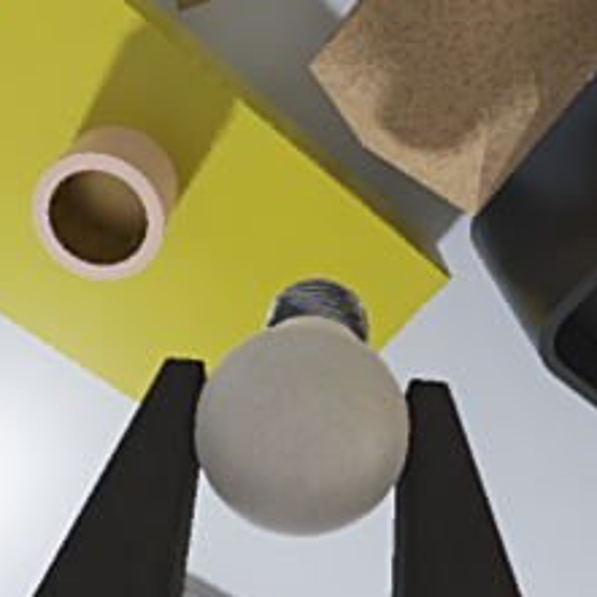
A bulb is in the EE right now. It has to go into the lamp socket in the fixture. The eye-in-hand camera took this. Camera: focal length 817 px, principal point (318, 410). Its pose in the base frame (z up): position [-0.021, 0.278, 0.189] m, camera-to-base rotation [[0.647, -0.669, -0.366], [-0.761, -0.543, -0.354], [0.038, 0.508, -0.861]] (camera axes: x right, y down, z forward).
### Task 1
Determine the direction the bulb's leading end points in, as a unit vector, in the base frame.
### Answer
[0.05, -0.09, -0.99]
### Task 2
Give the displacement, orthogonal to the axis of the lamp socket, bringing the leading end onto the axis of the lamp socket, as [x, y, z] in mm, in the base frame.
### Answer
[-15.9, 37.2, 0.0]
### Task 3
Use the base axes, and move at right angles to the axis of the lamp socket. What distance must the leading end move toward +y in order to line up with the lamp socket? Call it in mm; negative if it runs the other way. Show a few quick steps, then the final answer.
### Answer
Move to the right ≈ -40.4 mm, along [0.41, -0.91, 0.00]
Move further from the camera ≈ -0.8 mm, along [-0.91, -0.41, 0.00]
y: -40.4 × -0.91 + -0.8 × -0.41 = 37.1 mm
Answer: 37.1
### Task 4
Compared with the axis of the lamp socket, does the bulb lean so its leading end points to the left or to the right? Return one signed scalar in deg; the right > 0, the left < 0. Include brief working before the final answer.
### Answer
Leading end at (318, 323)
30 mm back along its center line: (305, 411)
If it were straight, that would be at (326, 416)
The difference has a component of 22.1 px to the left
At about 7.31 px/mm, that's 22.1 / 7.31 = 3.0 mm
Its back end leans asin(3.0 / 30) = 6° that way, so its leading end points to the right
Answer: 6
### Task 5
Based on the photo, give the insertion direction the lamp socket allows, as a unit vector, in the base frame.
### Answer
[0.00, 0.00, -1.00]
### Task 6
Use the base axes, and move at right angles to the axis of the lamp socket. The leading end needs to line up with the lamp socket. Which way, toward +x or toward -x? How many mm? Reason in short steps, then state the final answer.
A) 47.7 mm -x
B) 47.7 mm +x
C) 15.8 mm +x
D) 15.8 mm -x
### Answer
Move to the right ≈ -40.4 mm, along [0.41, -0.91, 0.00]
Move further from the camera ≈ -0.8 mm, along [-0.91, -0.41, 0.00]
x: -40.4 × 0.41 + -0.8 × -0.91 = -15.8 mm
Answer: D
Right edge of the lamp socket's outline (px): (147, 231)
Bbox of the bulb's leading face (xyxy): [272, 280, 364, 364]
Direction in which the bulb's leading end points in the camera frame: [0.06, -0.49, 0.87]
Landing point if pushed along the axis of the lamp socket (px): (314, 279)
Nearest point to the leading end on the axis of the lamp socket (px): (73, 257)
